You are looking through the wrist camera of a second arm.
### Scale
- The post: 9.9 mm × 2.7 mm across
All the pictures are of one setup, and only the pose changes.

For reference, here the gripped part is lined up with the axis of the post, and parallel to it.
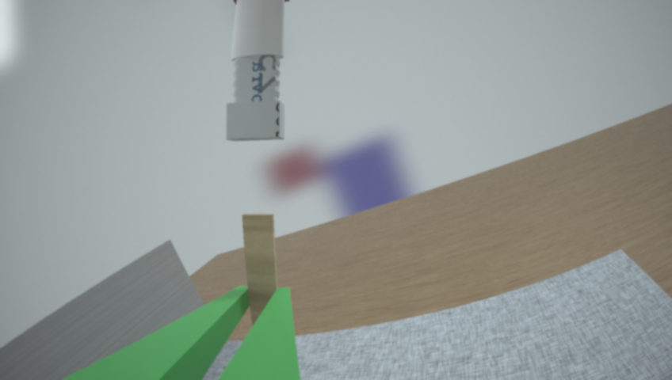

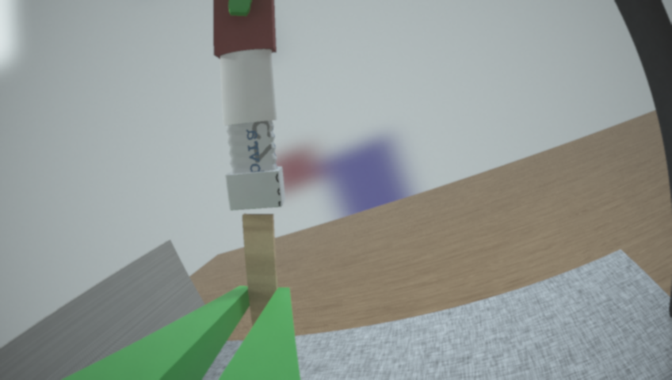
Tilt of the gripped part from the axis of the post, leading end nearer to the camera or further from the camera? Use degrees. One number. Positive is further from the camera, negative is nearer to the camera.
5

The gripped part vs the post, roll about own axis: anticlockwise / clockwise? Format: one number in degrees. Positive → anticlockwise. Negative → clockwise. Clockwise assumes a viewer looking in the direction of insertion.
2

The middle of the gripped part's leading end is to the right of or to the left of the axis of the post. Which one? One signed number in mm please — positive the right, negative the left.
0.3
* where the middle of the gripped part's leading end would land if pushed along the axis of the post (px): (258, 213)

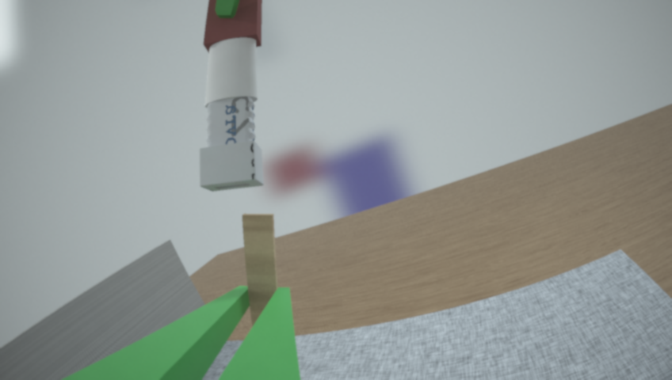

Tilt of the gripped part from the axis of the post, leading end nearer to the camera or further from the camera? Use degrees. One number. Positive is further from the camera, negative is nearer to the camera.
-15

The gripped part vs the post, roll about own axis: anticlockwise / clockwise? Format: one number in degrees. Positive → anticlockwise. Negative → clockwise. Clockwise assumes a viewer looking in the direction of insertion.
0

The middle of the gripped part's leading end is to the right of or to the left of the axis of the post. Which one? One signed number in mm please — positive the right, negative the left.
-7.5
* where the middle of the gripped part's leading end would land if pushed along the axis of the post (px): (234, 219)

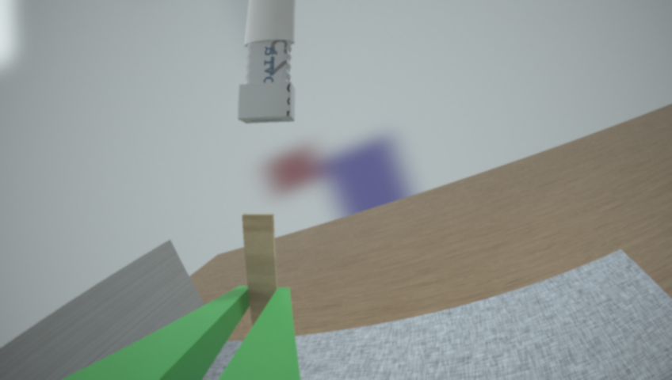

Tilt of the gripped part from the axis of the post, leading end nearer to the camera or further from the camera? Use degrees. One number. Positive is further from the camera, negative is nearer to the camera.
-2

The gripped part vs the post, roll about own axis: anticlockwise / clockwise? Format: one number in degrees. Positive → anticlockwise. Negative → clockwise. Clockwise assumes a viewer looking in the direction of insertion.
-2

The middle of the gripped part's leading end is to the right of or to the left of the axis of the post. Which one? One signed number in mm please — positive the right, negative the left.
3.5
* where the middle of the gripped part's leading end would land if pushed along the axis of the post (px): (268, 212)

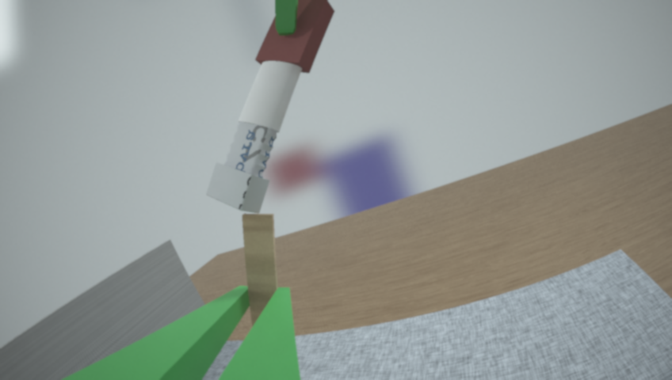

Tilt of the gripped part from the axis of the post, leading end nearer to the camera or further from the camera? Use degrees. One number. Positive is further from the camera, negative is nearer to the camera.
-2

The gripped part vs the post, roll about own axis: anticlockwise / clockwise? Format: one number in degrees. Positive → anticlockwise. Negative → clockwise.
-25

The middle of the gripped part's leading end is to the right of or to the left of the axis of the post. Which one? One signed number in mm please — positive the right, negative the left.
-8.3
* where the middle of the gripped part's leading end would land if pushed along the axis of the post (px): (232, 213)

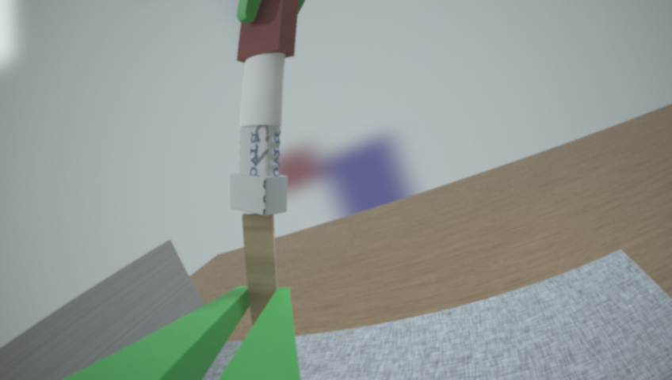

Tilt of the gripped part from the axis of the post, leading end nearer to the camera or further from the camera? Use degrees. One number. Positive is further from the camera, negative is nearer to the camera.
1

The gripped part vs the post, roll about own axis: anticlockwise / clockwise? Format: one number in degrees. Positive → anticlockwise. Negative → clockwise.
-33

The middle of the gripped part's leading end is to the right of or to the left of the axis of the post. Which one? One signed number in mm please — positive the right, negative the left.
0.0
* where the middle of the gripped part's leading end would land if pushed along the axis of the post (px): (257, 214)

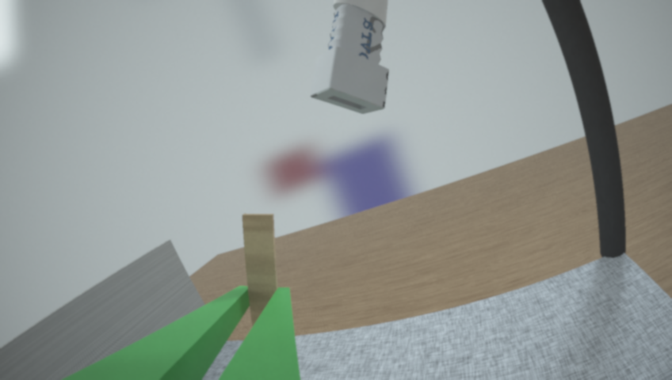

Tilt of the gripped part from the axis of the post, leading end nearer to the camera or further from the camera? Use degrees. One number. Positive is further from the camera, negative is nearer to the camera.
-7

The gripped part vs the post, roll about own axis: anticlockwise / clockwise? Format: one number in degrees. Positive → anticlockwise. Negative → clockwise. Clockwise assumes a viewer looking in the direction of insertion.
31

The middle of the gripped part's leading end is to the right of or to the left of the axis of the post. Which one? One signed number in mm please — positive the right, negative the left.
25.7
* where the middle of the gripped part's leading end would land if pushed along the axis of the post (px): (348, 226)

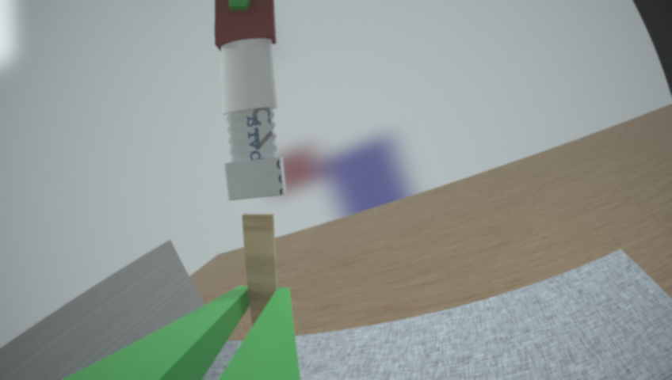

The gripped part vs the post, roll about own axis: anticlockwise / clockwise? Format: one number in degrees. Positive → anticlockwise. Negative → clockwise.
4

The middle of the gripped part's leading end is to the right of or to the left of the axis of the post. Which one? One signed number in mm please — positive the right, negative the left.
0.4
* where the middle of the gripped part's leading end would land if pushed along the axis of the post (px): (259, 215)
